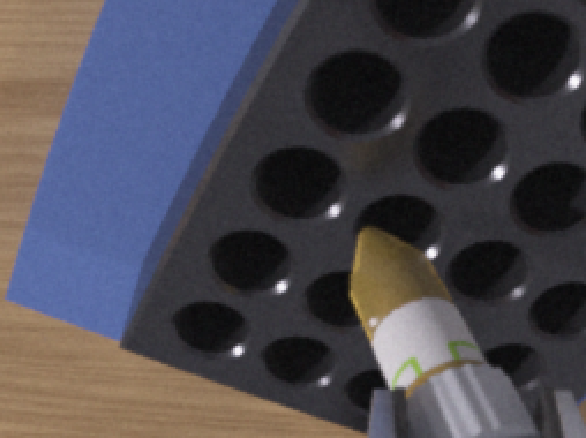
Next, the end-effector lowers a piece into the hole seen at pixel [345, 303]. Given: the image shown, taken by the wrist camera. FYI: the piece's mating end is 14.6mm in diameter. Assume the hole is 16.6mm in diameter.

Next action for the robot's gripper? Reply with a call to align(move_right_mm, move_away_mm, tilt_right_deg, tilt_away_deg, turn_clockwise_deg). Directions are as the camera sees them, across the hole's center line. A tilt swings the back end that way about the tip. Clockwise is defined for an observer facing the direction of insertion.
align(-4.7, 26.1, -16, 0, 0)
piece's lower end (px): [368, 234]
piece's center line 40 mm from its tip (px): [449, 399]
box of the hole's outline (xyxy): [306, 274, 383, 330]
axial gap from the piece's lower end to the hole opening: 10 mm
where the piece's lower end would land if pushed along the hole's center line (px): [367, 203]
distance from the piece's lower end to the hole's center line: 27 mm
